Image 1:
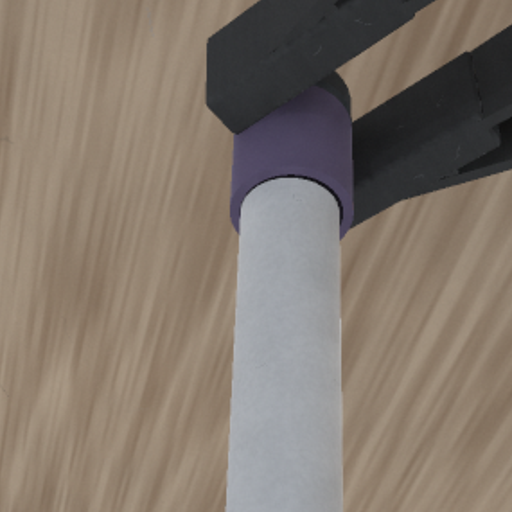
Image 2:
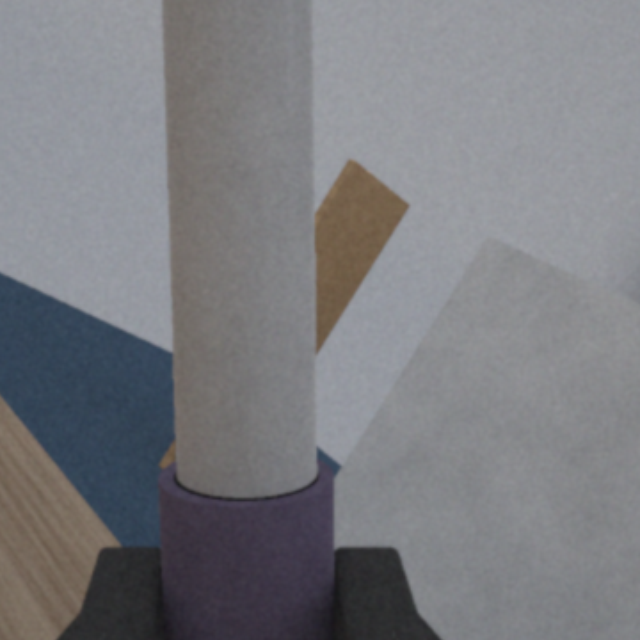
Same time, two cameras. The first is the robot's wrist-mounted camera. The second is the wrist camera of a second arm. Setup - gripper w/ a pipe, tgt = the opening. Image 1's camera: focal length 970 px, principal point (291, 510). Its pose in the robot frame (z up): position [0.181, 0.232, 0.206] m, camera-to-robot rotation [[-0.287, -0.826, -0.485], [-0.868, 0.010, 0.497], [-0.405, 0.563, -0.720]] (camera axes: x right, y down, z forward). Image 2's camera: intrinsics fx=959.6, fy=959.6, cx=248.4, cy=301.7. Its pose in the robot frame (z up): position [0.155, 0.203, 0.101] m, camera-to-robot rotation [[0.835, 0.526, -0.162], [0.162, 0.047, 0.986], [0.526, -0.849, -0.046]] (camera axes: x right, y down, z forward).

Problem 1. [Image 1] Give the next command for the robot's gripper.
It's lined up and straight, so push it straight in.
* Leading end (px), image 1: (290, 215)
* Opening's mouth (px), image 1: (291, 214)
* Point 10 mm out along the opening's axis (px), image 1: (290, 267)
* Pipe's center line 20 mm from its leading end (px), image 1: (287, 327)
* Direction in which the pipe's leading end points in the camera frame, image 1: [0.01, -0.89, 0.46]
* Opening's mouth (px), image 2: (246, 474)
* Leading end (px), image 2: (246, 472)
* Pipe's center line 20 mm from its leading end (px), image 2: (242, 278)
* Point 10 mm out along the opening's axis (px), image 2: (244, 379)
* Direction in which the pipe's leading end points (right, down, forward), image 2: [0.02, 0.99, 0.16]
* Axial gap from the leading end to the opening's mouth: 0.2 mm
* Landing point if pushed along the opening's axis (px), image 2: (246, 474)
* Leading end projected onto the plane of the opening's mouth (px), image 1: (290, 214)
